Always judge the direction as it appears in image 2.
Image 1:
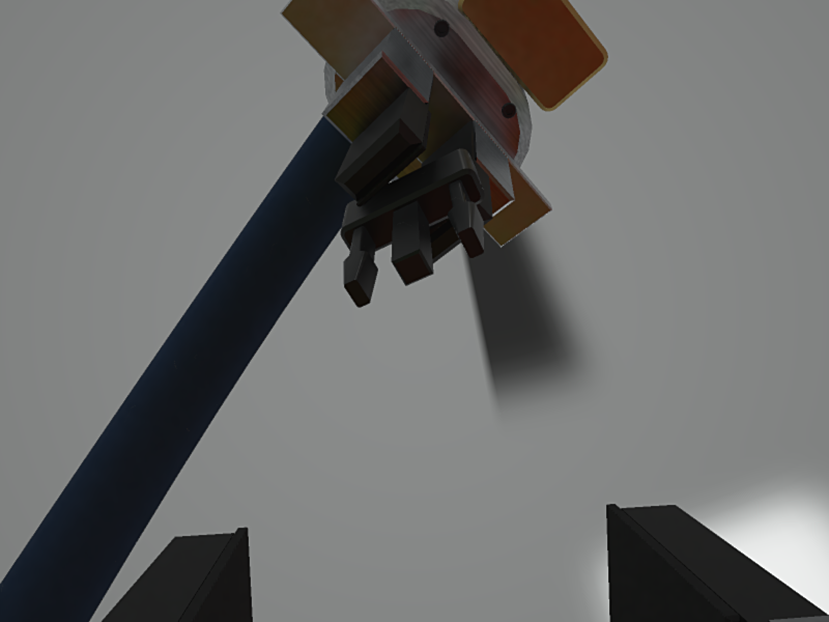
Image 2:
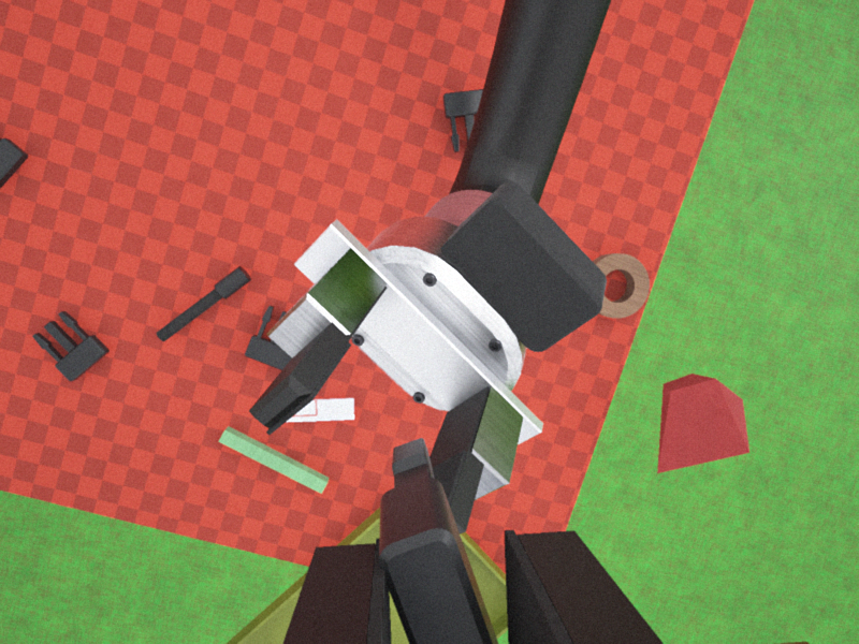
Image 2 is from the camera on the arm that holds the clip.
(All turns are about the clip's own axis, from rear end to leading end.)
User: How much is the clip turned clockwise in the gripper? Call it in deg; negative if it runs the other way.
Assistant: -17
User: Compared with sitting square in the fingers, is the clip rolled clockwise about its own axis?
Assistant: No
